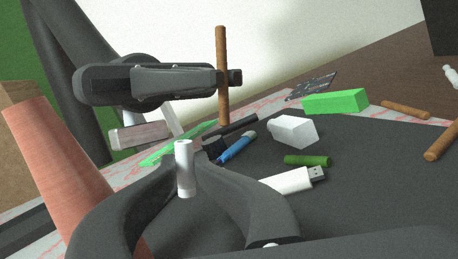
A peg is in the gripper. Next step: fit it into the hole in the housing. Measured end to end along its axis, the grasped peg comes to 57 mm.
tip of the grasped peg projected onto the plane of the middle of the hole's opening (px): (225, 135)
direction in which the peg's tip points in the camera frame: [0.05, 0.99, 0.16]

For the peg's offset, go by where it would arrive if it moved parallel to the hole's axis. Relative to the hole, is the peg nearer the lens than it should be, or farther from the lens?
Farther

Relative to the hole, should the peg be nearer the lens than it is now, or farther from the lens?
Nearer
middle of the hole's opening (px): (183, 141)
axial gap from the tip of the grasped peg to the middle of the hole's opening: 5.9 mm
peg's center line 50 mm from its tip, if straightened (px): (220, 39)

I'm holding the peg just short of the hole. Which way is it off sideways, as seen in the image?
Right.

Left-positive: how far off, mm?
-24.4 mm
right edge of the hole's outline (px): (190, 140)
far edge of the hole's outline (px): (183, 139)
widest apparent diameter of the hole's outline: 13 px
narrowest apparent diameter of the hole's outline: 3 px
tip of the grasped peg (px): (224, 126)
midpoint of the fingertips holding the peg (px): (228, 78)
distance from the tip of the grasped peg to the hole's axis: 25.6 mm
